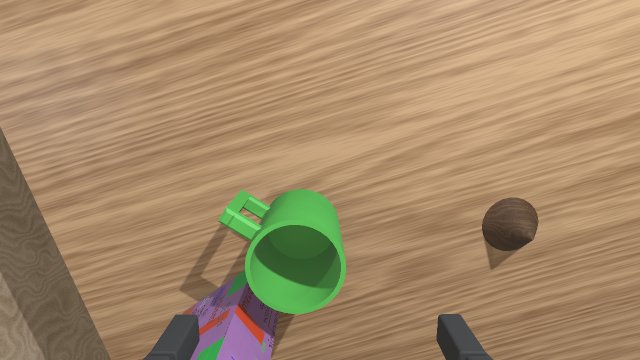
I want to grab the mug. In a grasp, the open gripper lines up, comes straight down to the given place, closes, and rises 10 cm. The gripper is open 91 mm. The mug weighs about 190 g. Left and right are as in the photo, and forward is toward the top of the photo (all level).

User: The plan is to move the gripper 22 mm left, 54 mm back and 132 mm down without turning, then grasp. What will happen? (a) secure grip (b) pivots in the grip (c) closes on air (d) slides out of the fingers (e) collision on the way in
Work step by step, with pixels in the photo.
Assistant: Open fingertips: (229, 288) and (348, 288)
Their height above the table: 64 mm
Way in: clear.
The fingers overlap it by 25 mm from their tips.
They meet a corner or a slope.
That's too steep for friction to hold.
Answer: d

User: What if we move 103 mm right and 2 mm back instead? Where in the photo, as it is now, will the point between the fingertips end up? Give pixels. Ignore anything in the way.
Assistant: (586, 331)

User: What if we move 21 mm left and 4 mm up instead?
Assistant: (261, 334)
